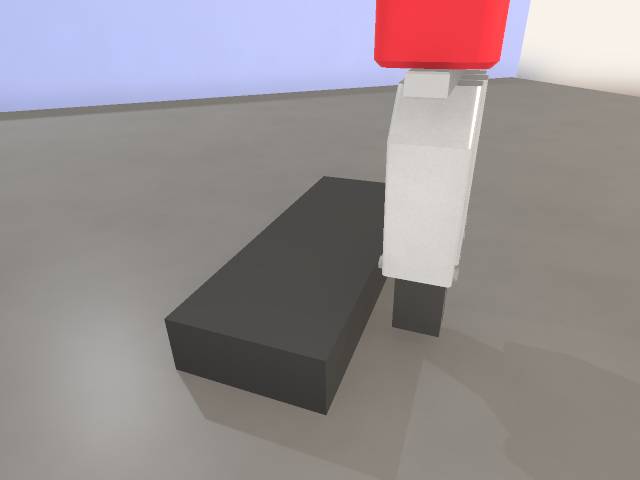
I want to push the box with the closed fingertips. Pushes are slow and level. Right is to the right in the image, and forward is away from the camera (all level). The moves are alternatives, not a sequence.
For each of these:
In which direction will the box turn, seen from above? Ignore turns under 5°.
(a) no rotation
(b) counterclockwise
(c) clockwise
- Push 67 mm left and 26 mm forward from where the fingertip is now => c
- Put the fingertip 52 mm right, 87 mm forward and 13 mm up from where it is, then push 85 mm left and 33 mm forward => b
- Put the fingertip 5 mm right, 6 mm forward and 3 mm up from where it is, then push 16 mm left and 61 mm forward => b
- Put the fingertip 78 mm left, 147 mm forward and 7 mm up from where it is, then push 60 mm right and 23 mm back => c
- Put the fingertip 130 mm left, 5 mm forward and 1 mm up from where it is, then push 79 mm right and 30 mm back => b
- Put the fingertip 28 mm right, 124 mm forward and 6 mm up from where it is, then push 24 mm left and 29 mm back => a
